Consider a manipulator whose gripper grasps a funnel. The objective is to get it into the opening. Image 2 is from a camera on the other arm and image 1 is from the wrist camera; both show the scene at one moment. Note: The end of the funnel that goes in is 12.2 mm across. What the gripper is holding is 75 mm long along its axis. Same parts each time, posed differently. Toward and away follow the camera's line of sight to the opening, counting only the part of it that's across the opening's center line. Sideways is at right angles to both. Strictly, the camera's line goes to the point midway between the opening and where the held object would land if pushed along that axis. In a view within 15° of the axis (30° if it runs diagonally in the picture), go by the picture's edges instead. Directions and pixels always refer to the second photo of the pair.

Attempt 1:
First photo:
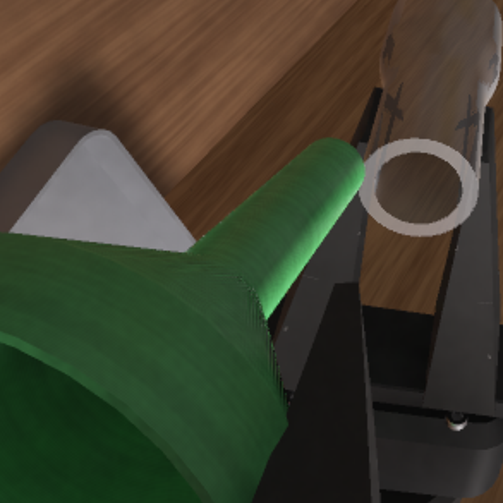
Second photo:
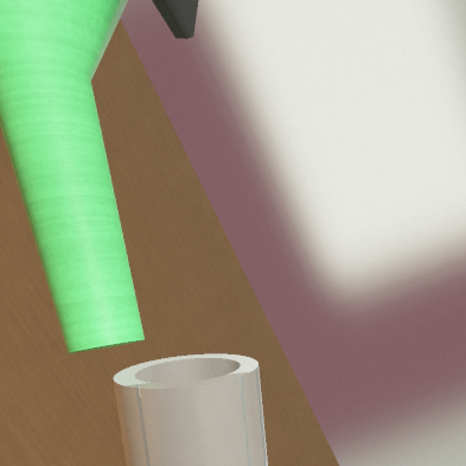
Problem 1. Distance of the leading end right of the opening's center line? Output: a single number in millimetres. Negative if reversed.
-9.8

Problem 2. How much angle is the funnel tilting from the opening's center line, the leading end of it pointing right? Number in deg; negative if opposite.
5

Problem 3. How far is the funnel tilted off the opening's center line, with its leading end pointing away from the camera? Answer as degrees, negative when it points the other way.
-13

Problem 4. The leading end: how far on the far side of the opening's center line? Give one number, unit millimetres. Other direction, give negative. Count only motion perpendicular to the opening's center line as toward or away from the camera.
9.1

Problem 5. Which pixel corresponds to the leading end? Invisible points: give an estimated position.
(107, 346)

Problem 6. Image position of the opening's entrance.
(188, 369)

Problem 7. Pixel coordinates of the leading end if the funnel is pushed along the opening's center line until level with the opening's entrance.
(110, 363)

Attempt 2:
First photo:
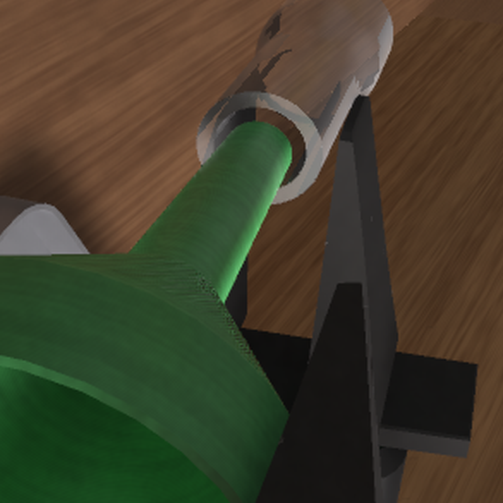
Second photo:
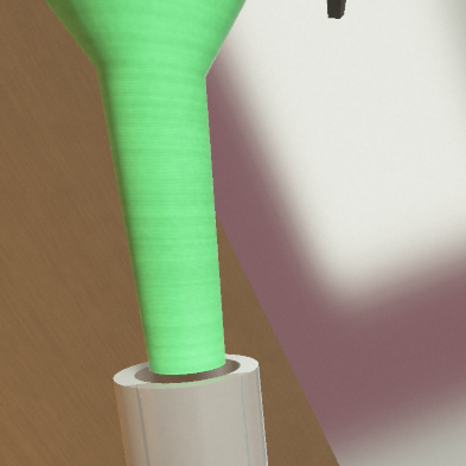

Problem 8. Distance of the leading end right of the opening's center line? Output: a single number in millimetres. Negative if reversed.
0.0

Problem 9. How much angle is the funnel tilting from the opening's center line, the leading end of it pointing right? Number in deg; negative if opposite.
0

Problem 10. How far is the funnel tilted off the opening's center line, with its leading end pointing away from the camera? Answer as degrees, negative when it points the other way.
0

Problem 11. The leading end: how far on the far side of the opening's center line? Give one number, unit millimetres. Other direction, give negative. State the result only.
0.0

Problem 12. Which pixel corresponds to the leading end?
(188, 365)

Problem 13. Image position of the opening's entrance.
(188, 369)

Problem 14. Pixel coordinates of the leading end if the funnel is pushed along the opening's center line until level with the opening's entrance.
(188, 369)

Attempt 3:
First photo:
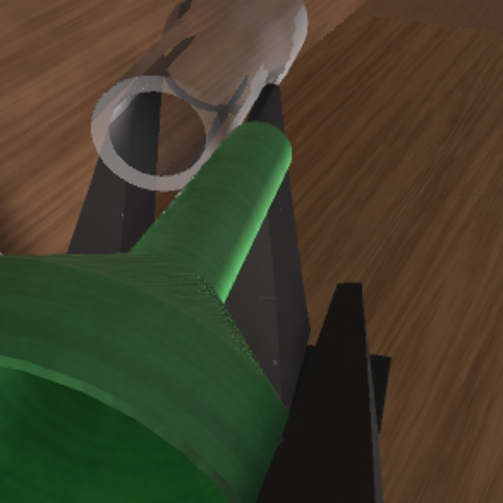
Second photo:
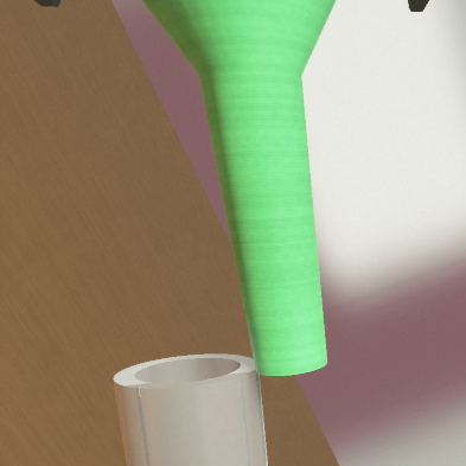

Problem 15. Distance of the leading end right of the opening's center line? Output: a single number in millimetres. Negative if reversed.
13.6

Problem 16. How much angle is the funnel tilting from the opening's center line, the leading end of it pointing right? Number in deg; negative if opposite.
3

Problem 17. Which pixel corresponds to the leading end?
(292, 366)

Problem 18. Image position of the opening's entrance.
(188, 369)

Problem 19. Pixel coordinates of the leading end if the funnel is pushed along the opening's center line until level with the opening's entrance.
(292, 368)

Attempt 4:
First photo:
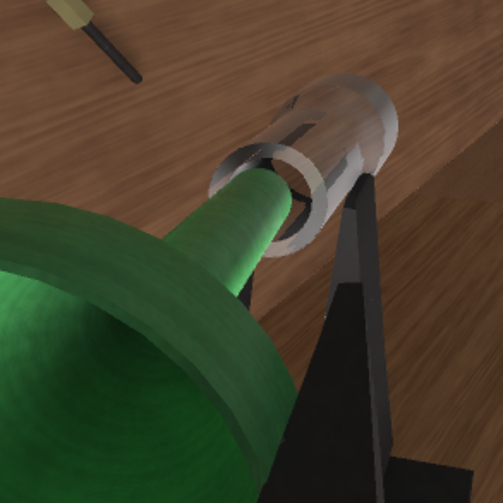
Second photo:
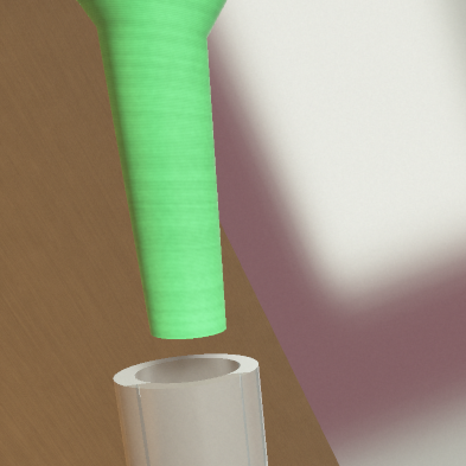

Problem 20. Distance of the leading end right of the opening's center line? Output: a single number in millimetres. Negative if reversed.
0.7

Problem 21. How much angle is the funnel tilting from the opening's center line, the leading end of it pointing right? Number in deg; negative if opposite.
0

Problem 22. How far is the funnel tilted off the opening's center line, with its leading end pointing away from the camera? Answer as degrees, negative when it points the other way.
3

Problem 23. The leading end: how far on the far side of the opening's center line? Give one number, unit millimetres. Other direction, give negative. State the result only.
1.7

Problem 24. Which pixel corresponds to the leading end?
(189, 330)

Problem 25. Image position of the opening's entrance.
(188, 369)

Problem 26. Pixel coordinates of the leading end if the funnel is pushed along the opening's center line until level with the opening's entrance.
(193, 366)
